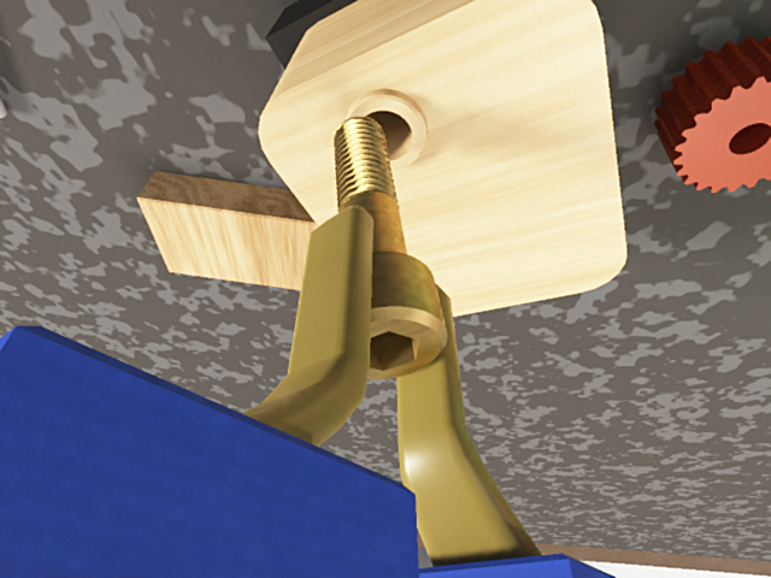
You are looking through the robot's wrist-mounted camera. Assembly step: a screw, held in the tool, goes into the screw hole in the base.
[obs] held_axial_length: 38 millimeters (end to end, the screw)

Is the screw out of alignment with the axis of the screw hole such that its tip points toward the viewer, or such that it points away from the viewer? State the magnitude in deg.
Away, 3°
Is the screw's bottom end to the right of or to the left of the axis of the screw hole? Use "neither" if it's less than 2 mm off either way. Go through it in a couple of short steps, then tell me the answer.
Tip at [359, 139], screw hole at [384, 136]
Gap along the axis ≈ 5.0 mm
Pushed straight in, it lands at [363, 121]
Its miss has a component of 23.6 px to the left
Scale that way ≈ 6.29 px/mm
Offset = 23.6 / 6.29 = 3.8 mm
So: Left
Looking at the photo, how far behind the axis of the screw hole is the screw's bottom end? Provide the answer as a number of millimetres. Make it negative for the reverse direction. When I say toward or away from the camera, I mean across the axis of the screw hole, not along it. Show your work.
Tip at [359, 139], screw hole at [384, 136]
Gap along the axis ≈ 5.0 mm
Pushed straight in, it lands at [363, 121]
Its miss has a component of 9.5 px toward the viewer
Scale that way ≈ 5.64 px/mm
Offset = 9.5 / 5.64 = 1.7 mm
So: -1.7
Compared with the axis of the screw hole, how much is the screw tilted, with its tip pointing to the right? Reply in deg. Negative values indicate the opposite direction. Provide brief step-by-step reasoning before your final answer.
Tip at [359, 139]
30 mm back along its center line: [378, 291]
If it were straight, that would be at [319, 292]
The difference has a component of 56.5 px to the right
At about 9.24 px/mm, that's 56.5 / 9.24 = 6.1 mm
Its back end leans asin(6.1 / 30) = 12° that way, so its tip points to the left
So: -12
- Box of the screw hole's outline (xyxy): [356, 110, 412, 161]
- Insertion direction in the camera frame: [0.11, -0.77, 0.62]
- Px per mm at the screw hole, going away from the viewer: 5.5
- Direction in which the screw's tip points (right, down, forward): [-0.11, -0.77, 0.63]
